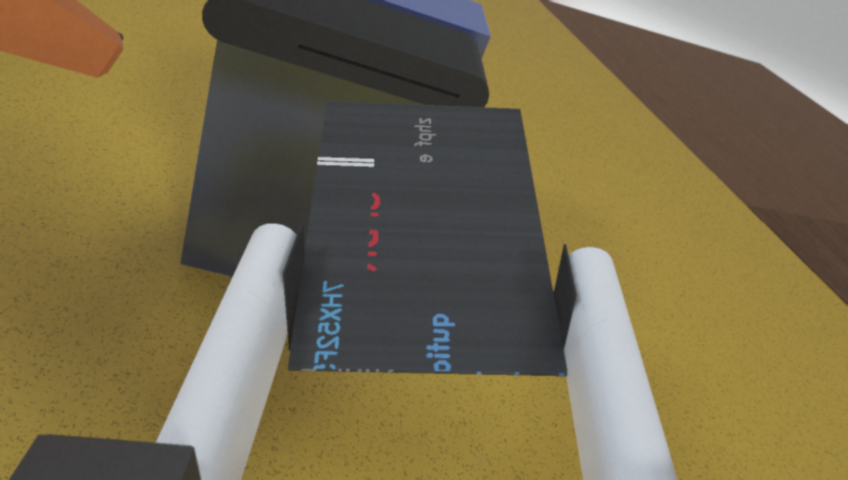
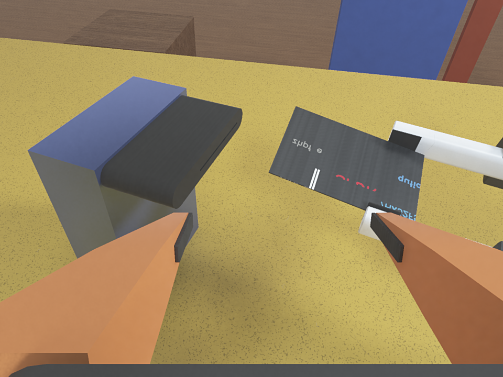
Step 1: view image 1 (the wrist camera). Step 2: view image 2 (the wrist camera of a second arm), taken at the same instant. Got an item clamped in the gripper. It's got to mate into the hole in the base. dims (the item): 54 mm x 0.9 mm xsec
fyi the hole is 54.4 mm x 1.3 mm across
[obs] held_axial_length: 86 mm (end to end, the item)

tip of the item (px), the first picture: [424, 105]
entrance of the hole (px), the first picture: [380, 71]
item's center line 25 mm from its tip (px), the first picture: [425, 164]
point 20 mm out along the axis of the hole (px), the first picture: [378, 96]
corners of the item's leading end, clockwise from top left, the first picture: [331, 100], [515, 108], [514, 110], [331, 103]
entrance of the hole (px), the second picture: [220, 144]
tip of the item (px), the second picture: [282, 137]
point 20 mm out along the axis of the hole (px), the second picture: [250, 152]
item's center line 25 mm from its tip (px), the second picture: [322, 152]
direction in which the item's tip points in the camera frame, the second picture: [-0.93, -0.37, 0.05]
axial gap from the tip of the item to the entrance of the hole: 35.9 mm
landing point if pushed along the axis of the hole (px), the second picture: [227, 124]
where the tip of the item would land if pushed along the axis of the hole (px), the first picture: [422, 60]
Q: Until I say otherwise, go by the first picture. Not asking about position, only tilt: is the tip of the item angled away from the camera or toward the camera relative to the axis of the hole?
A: toward
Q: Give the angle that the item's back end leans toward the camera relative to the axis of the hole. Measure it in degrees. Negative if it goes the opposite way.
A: -12
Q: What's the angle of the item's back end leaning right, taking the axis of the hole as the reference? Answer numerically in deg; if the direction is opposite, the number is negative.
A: 1
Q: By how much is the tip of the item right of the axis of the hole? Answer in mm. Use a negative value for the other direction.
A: 13.4
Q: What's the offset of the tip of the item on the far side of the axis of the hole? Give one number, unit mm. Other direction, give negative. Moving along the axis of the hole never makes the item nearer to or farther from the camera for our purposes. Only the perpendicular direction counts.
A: -4.5
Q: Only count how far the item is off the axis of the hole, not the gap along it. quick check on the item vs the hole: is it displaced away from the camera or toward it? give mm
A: toward the camera, 4.5 mm
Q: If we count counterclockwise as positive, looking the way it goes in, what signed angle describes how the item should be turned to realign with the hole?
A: -15°
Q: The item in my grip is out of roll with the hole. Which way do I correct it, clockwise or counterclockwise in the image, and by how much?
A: Clockwise, by 15°.
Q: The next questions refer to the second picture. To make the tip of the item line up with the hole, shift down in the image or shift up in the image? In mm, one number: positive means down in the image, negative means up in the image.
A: 13.3
